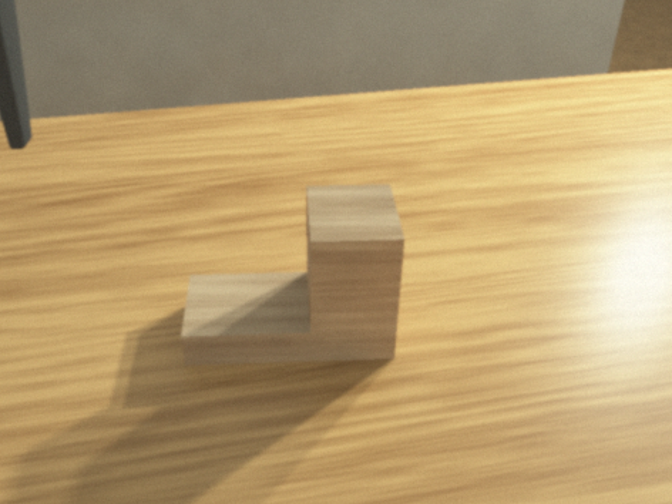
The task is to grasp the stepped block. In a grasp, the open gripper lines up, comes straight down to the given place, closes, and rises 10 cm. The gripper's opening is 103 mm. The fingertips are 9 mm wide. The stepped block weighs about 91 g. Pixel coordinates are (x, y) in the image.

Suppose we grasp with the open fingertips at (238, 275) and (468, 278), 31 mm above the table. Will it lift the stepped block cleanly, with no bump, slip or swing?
Yes
